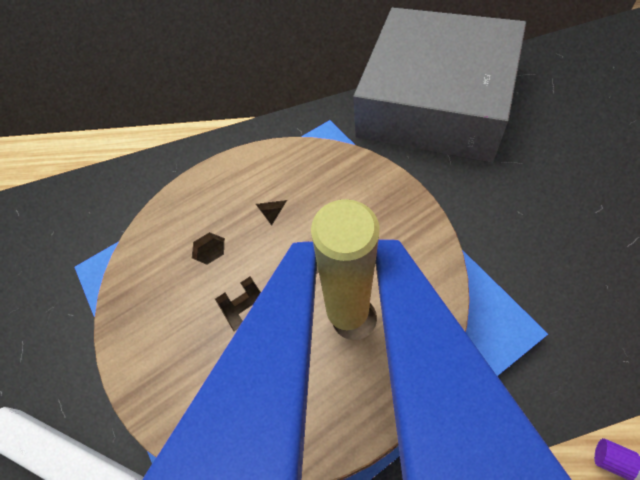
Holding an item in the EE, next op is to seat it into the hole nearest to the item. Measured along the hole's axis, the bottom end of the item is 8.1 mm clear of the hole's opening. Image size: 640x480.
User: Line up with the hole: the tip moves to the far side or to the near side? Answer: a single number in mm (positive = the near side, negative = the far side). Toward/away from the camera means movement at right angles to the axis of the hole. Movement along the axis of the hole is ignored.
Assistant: +0.8
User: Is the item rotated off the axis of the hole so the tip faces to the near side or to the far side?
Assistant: far side
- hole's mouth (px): [354, 317]
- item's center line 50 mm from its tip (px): [346, 264]
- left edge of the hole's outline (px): [331, 320]
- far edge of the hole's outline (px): [351, 296]
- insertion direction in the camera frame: [0.10, 0.51, 0.85]
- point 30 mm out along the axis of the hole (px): [350, 289]
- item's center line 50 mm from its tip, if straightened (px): [338, 252]
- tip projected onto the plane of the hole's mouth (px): [348, 316]
